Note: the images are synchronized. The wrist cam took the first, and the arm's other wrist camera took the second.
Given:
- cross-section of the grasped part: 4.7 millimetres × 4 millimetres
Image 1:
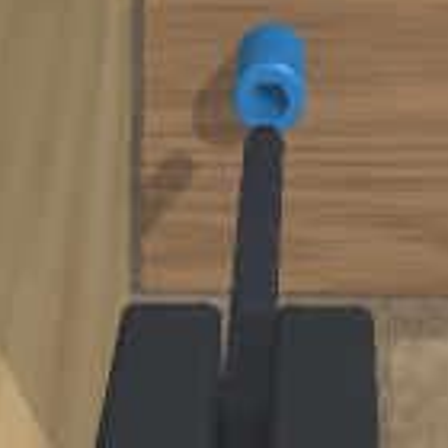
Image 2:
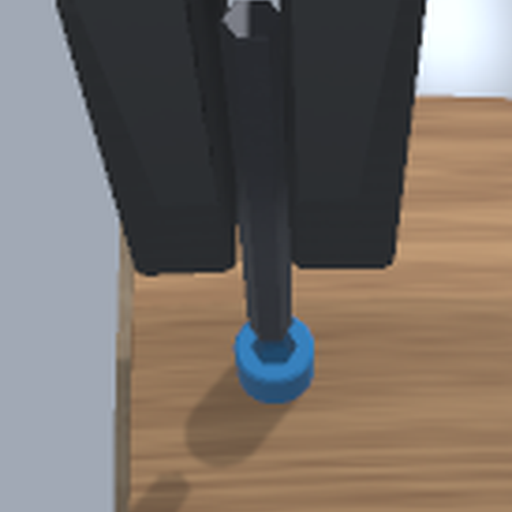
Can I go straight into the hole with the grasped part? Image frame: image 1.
Yes. It's lined up and straight, so slide it straight in.
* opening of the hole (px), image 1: x=269, y=100
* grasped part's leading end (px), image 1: x=264, y=139
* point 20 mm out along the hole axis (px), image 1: x=257, y=270
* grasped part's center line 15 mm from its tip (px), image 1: x=255, y=273
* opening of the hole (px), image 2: x=274, y=346
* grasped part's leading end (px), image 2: x=270, y=325
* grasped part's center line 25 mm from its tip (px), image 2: x=263, y=209
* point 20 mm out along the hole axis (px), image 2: x=267, y=263
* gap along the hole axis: 5.3 mm
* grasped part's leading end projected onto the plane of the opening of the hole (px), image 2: x=272, y=345
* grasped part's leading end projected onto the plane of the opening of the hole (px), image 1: x=267, y=100
